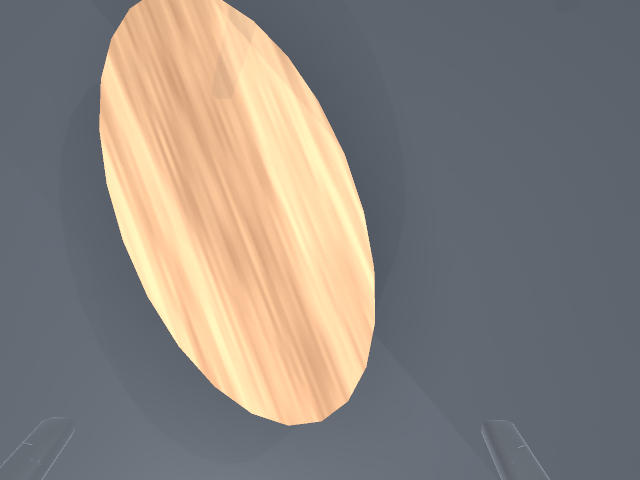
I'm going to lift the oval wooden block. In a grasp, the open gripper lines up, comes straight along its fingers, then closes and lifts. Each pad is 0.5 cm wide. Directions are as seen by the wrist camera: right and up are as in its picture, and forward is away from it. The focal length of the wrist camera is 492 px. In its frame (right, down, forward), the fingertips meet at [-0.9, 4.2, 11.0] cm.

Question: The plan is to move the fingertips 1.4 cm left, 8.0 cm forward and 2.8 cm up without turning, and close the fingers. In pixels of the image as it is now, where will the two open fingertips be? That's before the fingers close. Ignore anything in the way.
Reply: [141, 273] and [376, 274]

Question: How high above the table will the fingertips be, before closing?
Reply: 1.6 cm

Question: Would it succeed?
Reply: Yes
